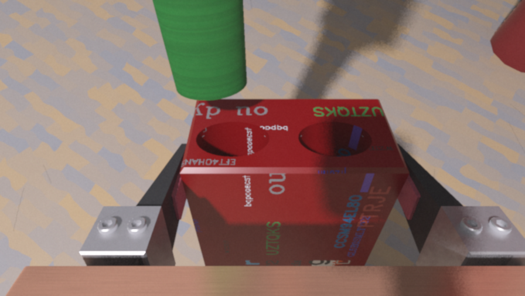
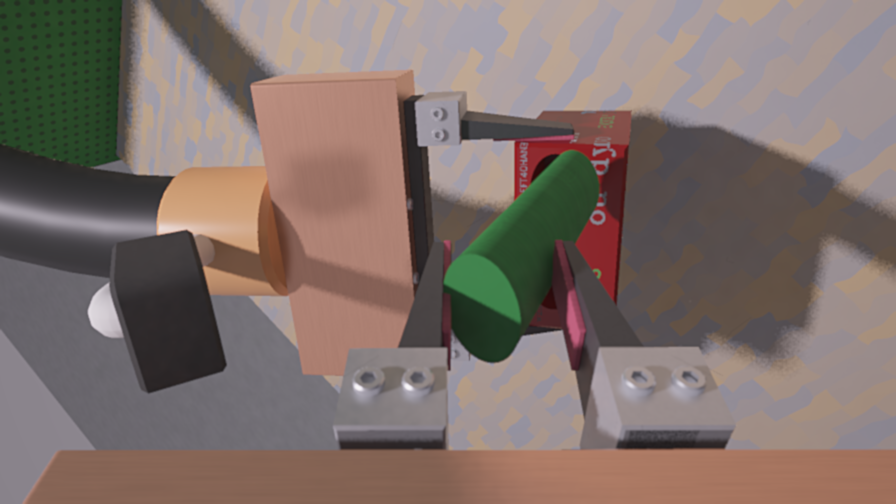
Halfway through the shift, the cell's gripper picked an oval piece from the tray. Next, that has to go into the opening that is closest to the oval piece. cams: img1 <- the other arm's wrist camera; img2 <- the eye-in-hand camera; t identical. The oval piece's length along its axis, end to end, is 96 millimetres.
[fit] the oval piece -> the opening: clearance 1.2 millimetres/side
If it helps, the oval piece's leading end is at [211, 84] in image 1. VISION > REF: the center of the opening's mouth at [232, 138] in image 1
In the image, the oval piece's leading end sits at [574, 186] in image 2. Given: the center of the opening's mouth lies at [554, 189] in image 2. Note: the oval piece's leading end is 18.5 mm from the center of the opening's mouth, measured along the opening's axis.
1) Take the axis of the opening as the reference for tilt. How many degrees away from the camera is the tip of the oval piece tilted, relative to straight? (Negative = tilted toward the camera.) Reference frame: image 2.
-2°

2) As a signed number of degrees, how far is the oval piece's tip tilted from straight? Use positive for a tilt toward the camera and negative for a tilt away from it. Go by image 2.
+2°

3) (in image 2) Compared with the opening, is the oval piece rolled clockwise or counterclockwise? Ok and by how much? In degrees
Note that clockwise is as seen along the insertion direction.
9° counterclockwise

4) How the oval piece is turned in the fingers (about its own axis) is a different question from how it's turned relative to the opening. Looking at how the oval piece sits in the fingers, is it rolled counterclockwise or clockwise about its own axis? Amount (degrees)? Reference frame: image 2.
12° counterclockwise

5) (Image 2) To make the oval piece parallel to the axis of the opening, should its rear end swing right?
Yes

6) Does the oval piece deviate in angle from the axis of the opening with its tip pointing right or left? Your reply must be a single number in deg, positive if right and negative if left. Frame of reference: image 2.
6

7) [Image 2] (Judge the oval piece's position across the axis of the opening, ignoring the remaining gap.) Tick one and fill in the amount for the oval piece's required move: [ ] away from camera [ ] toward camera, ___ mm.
Away from camera, 10 mm

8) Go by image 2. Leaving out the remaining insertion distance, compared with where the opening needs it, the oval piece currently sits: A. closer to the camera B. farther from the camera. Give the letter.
A

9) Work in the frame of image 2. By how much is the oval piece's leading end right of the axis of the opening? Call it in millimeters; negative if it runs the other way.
6

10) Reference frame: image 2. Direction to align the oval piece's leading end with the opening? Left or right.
Left
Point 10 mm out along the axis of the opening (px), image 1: [231, 118]
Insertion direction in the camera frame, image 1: [0.00, 0.70, 0.71]
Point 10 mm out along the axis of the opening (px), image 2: [551, 196]
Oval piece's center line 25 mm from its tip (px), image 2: [558, 207]
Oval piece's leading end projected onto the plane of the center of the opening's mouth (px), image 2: [579, 172]
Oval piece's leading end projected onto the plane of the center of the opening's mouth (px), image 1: [216, 122]

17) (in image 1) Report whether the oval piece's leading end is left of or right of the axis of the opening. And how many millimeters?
6 mm left

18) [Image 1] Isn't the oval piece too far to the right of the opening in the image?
No
